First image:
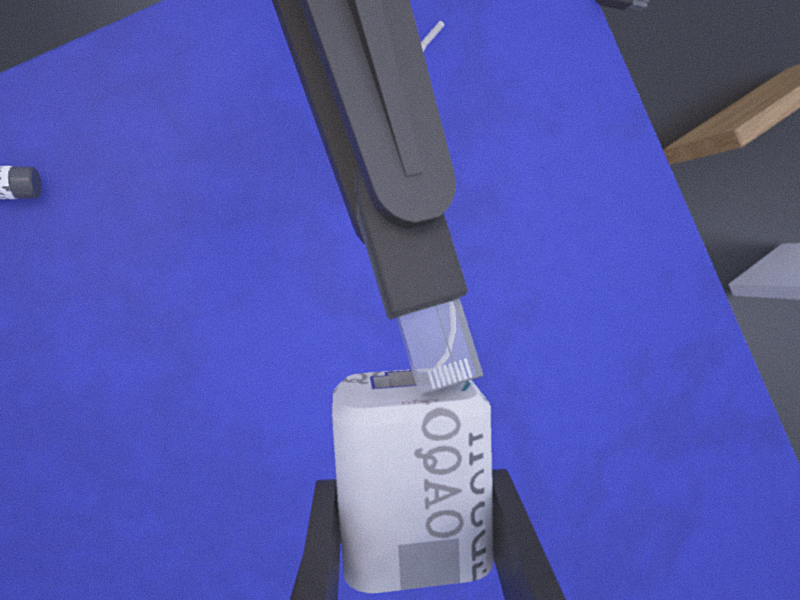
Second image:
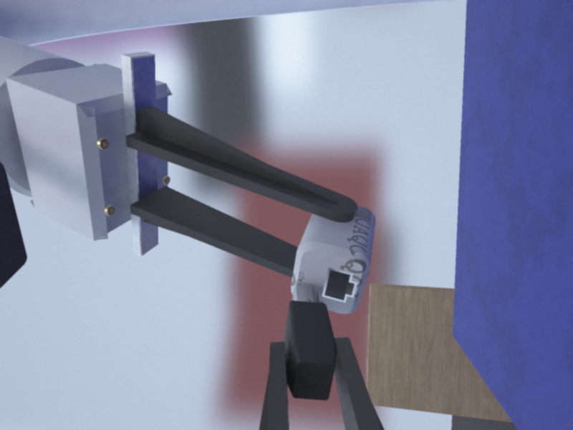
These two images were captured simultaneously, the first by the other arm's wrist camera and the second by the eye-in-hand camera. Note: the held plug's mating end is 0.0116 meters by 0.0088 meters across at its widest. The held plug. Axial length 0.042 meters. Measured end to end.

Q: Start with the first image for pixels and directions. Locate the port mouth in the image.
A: (403, 380)
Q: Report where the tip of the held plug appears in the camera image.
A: (450, 384)
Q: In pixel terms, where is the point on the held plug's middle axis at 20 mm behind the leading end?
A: (419, 282)
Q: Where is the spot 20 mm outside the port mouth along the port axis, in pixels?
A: (399, 284)
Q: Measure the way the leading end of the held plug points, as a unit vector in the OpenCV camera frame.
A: [0.29, 0.95, -0.08]
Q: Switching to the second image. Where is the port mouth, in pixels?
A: (337, 285)
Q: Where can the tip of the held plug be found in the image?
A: (301, 296)
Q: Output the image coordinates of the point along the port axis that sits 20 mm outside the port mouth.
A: (328, 325)
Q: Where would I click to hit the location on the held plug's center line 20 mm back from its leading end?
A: (306, 329)
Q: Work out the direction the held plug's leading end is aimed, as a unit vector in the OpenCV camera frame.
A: [-0.03, -0.33, 0.94]
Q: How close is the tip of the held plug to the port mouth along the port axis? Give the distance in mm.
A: 2 mm
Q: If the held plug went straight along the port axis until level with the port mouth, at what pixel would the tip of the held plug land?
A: (303, 292)
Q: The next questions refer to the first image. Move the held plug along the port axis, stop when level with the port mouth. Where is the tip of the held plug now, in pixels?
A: (450, 395)
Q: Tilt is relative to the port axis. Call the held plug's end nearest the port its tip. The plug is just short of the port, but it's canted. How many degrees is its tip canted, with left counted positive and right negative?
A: -14.6°
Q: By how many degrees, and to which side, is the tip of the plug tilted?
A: 14.6° to the right
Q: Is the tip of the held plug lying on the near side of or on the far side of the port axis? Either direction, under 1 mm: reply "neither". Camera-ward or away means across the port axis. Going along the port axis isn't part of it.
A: near side
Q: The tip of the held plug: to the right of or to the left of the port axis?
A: right
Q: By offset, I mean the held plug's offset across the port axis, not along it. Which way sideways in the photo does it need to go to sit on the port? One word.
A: left
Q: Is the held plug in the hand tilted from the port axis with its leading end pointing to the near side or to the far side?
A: near side
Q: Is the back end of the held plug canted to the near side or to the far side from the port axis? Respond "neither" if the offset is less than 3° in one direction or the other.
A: far side
